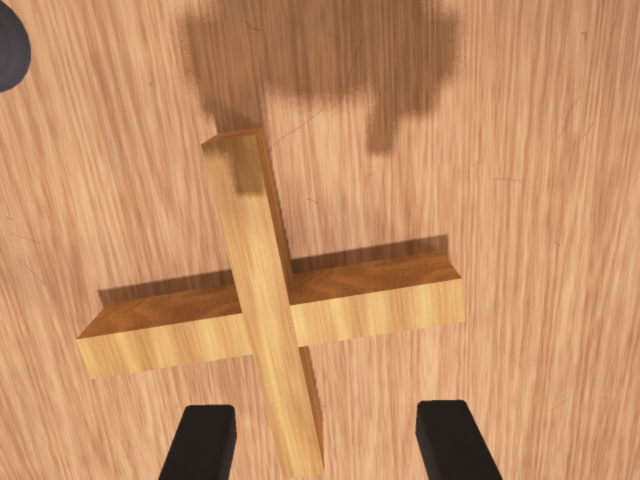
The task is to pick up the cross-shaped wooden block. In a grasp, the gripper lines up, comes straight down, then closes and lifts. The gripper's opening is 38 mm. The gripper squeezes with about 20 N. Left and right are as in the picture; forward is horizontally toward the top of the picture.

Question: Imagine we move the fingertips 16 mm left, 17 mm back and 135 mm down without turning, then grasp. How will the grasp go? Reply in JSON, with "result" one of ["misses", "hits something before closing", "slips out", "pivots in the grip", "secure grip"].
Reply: {"result": "hits something before closing"}
